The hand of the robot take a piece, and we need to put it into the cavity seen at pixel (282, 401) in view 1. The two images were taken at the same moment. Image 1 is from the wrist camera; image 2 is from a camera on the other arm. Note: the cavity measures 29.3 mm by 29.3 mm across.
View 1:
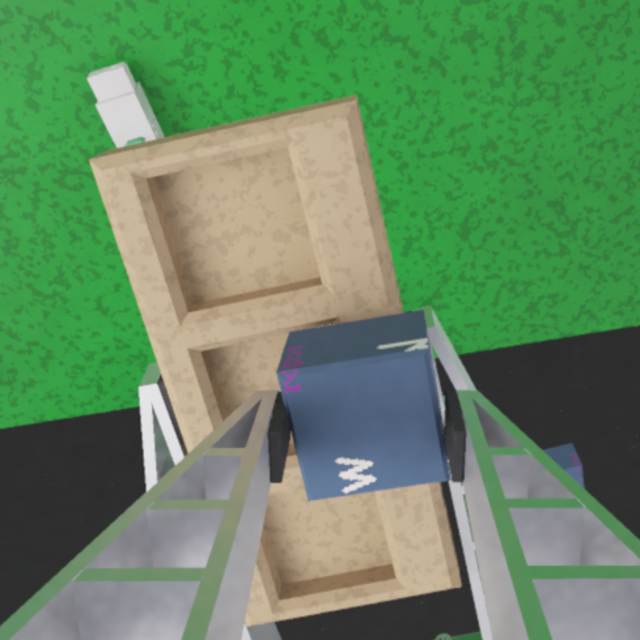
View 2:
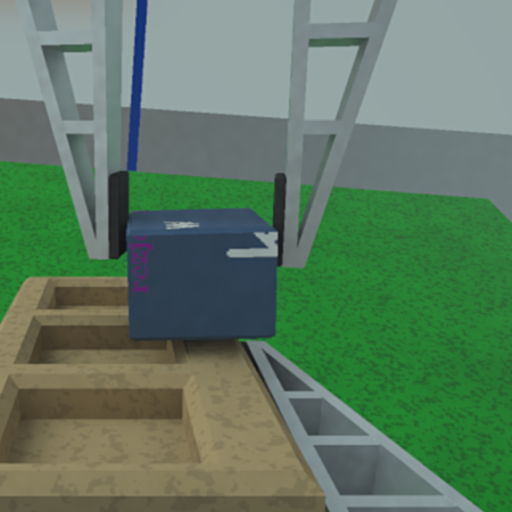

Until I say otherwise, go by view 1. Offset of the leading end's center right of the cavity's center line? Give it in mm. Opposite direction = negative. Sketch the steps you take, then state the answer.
Leading end at (368,380), cavity at (282,401)
Gap along the axis ≈ 3.0 mm
Pushed straight in, it lands at (368,374)
Its miss has a component of 82.8 px right
Scale that way ≈ 4.59 px/mm
Offset = 82.8 / 4.59 = 18.0 mm
Answer: 18.0
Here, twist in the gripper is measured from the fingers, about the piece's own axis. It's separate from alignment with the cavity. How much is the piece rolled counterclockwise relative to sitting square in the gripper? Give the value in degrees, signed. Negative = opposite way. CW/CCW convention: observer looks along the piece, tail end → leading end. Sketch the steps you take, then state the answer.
Across its leading end, its midline runs from (308,389) to (429,370)
Square in the fingers, that would run from (307,379) to (430,380)
So it's rolled about 11° counterclockwise
Answer: 11
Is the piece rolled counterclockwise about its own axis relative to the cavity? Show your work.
Across its leading end, its midline runs from (308,389) to (429,370)
Matched to the cavity, that would run from (308,391) to (429,368)
So it's rolled about 2° clockwise
Answer: No
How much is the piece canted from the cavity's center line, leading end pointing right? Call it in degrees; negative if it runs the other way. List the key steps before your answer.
Leading end at (368,380)
20 mm back along its center line: (365,424)
If it were straight, that would be at (369,423)
The difference has a component of 3.0 px left
At about 5.26 px/mm, that's 3.0 / 5.26 = 0.6 mm
Its tail end leans asin(0.6 / 20) = 2° that way, so its leading end points right
Answer: 2
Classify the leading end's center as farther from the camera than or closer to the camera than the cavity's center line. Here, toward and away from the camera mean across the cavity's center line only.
Closer
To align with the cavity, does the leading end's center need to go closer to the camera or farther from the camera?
Farther
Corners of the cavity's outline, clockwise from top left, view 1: (198,354), (332,327), (362,446), (235,471)
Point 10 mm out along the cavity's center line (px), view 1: (277,422)
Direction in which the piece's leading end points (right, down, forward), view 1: [0.01, -0.35, 0.94]
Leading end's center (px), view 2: (196,320)
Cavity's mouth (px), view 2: (103,336)
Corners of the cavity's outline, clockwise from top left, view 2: (41,317), (167,317), (178,360), (25,360)
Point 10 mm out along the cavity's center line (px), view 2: (103,291)
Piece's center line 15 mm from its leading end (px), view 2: (195,251)
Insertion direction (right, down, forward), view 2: [0.00, 0.98, 0.21]
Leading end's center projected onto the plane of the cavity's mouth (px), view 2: (196,333)
